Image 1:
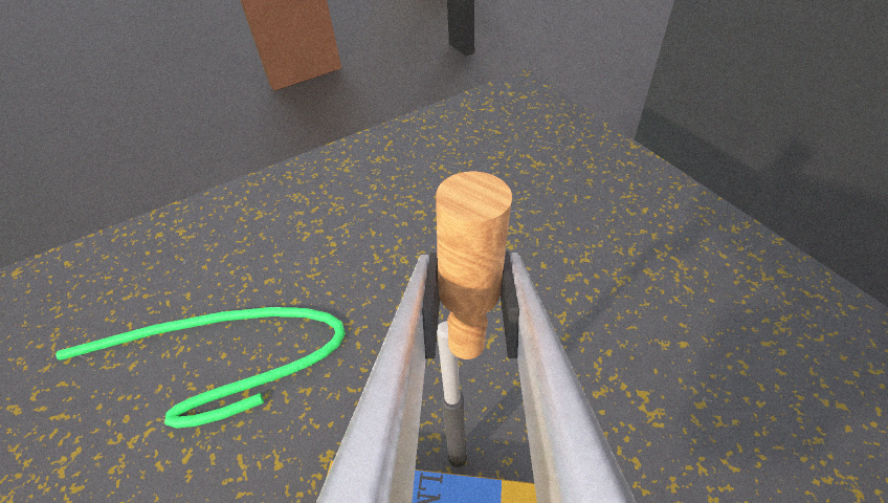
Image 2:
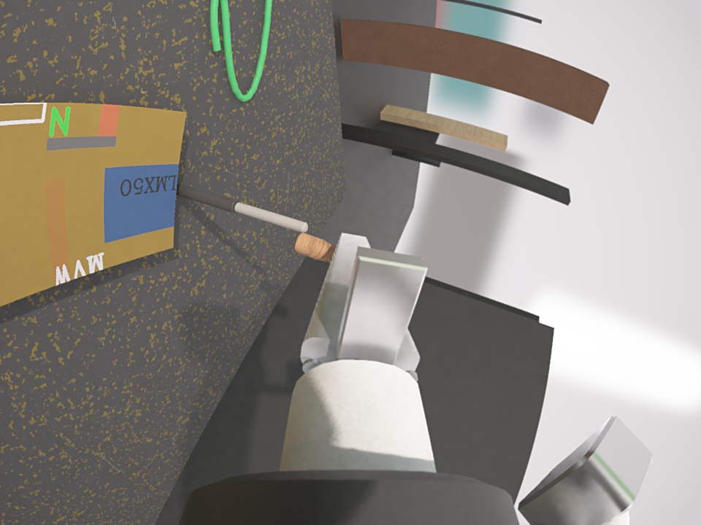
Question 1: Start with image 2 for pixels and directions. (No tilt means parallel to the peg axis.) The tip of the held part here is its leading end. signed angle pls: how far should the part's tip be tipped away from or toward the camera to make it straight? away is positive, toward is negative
+2°

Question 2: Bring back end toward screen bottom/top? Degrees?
Toward screen top, 2°

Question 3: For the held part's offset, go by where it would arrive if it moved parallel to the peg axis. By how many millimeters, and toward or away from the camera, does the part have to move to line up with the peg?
3.2 mm away from the camera.

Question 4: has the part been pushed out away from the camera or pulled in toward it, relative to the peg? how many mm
pulled in toward the camera, 3.2 mm

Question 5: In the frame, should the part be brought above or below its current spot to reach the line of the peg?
Above
